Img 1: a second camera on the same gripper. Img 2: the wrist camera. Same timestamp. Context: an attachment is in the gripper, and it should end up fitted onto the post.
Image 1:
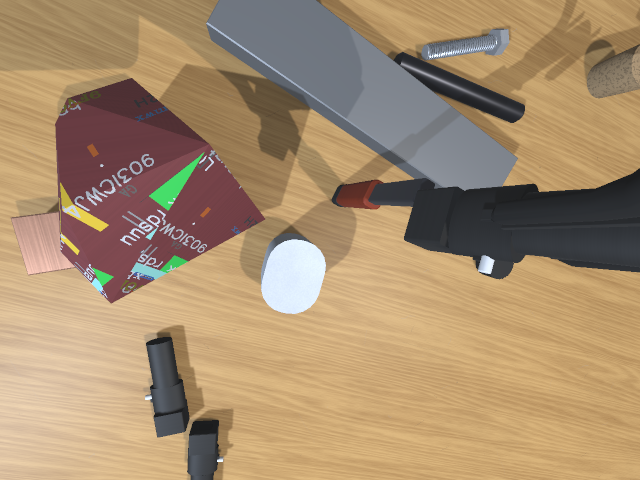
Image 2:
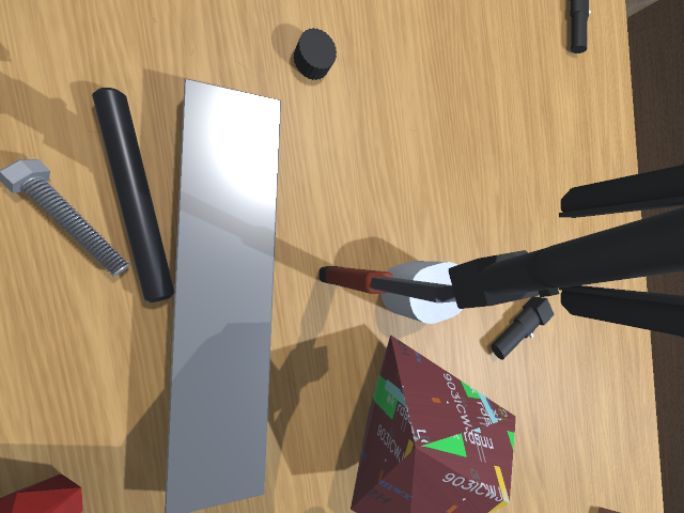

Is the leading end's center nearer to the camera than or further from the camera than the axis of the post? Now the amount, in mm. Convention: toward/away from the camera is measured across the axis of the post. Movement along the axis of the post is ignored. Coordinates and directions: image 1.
nearer, 0.8 mm

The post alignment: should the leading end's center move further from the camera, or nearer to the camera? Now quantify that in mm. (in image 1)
further, 0.8 mm

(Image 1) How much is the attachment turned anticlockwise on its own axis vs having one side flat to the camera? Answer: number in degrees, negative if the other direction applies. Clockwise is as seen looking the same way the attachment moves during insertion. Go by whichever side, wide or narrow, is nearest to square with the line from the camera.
-18

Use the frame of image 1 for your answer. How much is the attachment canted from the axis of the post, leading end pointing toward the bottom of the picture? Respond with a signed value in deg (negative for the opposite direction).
3

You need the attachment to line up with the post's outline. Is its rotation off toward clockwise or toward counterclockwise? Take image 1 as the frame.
It's off toward counterclockwise.

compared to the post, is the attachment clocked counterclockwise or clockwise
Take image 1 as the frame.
counterclockwise

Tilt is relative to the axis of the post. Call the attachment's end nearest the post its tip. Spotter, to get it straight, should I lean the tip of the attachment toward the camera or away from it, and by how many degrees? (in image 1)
Away from the camera, 16°

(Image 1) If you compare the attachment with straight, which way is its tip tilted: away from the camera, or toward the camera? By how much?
Toward the camera, 16 degrees

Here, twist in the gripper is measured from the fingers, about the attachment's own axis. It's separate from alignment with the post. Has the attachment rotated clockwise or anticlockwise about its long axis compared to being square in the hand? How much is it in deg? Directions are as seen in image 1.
anticlockwise, 8 degrees
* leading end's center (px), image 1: (423, 220)
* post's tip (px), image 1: (423, 192)
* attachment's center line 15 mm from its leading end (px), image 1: (470, 222)
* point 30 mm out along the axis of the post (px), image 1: (506, 189)
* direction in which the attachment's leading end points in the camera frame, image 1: [-0.46, -0.07, 0.89]
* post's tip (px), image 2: (447, 294)
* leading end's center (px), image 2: (475, 284)
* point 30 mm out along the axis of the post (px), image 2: (558, 313)
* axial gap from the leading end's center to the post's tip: 2.4 mm
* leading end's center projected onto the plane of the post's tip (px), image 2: (469, 283)
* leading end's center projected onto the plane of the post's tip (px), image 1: (419, 220)

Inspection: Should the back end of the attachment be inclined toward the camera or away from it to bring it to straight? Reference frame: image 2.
The back end should be inclined 12° away from the camera.
